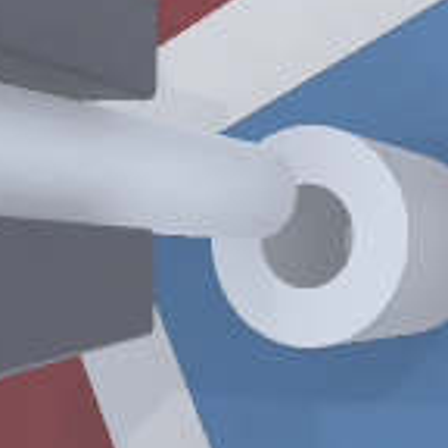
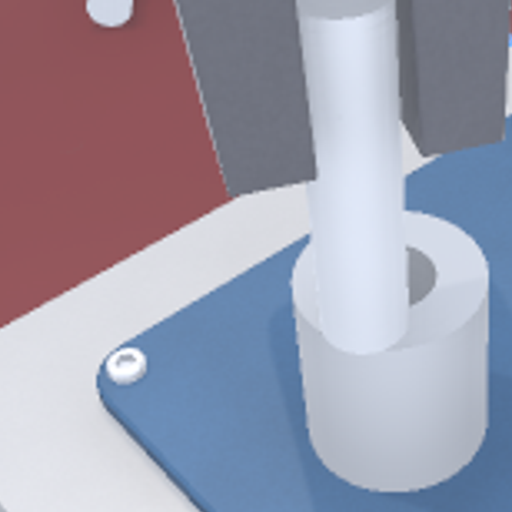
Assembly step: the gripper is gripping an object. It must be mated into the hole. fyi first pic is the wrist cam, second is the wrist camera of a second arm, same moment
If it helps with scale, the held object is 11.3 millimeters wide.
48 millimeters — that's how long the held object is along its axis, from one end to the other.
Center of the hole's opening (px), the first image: (306, 236)
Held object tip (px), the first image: (255, 192)
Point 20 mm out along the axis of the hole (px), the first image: (205, 228)
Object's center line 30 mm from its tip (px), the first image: (75, 165)
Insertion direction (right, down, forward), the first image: [0.33, 0.01, 0.95]
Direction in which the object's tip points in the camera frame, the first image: [0.33, 0.01, 0.95]
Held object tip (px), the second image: (364, 320)
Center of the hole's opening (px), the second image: (390, 276)
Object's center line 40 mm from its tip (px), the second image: (345, 56)
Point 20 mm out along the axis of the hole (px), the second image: (383, 156)
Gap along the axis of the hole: 0.2 mm
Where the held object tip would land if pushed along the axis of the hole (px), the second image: (364, 321)
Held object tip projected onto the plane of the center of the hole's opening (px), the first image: (255, 192)

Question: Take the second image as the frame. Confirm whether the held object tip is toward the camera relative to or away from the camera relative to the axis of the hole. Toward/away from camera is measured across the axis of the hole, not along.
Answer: Toward

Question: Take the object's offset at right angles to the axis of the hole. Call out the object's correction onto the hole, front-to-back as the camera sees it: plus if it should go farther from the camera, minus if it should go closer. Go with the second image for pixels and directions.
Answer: +7.8 mm

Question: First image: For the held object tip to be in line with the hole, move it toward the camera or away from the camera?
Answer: Toward
